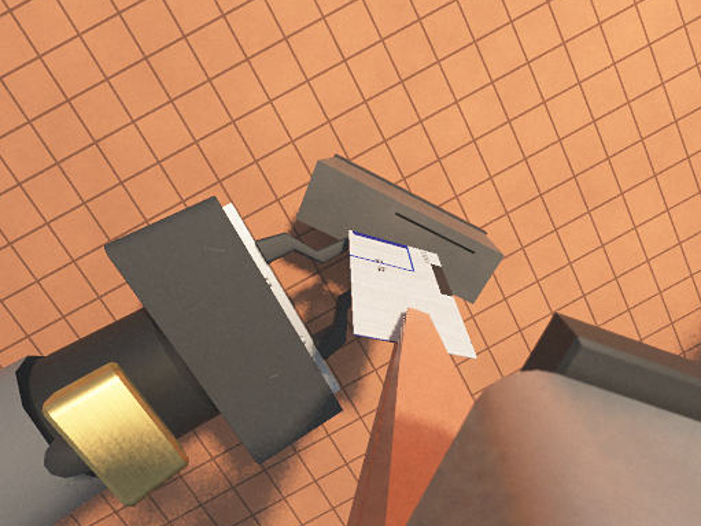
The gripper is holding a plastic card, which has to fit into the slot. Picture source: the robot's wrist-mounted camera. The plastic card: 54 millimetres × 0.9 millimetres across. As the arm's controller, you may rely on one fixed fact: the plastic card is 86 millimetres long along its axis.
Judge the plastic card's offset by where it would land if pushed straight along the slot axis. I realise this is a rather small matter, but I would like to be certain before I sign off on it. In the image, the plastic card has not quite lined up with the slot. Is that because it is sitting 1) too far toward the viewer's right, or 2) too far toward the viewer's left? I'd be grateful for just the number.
2
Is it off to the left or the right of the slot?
left
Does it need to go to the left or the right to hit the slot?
right
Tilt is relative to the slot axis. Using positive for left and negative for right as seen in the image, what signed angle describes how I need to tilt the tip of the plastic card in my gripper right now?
-8°
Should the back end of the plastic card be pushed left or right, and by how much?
Left, 8°
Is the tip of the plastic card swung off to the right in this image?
No.
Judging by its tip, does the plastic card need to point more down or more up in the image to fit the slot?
down
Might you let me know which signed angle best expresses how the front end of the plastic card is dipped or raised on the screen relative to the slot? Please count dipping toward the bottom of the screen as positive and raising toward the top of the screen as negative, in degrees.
-15°
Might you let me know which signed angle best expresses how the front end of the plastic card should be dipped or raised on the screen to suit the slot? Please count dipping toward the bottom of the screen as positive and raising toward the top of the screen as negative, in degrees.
+15°
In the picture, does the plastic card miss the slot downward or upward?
It misses downward in the picture.
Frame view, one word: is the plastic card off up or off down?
down
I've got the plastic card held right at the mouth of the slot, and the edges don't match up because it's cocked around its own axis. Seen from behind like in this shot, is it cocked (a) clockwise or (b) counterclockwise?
b
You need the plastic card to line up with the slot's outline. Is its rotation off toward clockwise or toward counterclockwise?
It's off toward counterclockwise.
